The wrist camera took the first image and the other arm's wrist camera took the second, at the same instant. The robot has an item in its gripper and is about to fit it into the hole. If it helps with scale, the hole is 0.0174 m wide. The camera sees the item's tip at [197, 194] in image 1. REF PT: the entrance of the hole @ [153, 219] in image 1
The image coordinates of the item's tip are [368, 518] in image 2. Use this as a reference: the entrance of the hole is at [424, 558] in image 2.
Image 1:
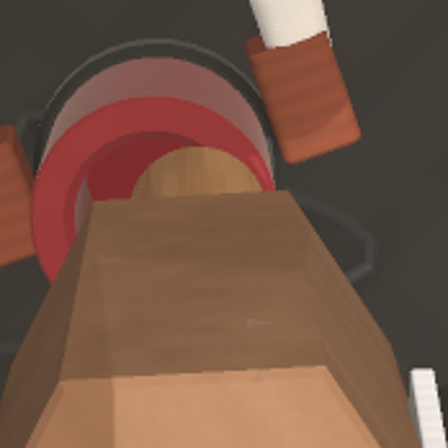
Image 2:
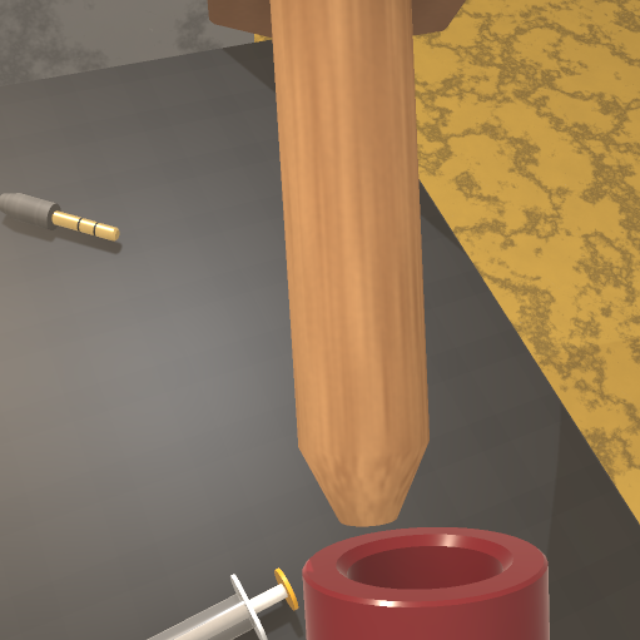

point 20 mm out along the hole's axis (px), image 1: [150, 270]
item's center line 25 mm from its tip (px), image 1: [198, 258]
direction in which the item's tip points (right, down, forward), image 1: [-0.01, -0.26, 0.97]
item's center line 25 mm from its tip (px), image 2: [355, 284]
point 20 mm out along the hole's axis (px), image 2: [416, 379]
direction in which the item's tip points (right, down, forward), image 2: [0.05, 0.99, 0.13]
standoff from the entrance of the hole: 5.4 mm
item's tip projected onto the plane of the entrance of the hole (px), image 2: [370, 567]
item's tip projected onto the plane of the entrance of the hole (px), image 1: [197, 182]
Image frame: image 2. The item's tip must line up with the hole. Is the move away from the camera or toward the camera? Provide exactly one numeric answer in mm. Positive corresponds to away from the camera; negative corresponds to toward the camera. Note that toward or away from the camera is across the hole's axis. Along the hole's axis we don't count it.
2.0
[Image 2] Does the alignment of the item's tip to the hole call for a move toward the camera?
no
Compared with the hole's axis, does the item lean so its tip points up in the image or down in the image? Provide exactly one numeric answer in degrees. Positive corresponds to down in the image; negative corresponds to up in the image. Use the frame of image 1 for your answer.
0
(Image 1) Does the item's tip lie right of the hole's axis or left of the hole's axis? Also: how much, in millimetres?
4.7 mm right
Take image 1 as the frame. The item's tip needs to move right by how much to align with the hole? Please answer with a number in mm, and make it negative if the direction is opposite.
-4.7
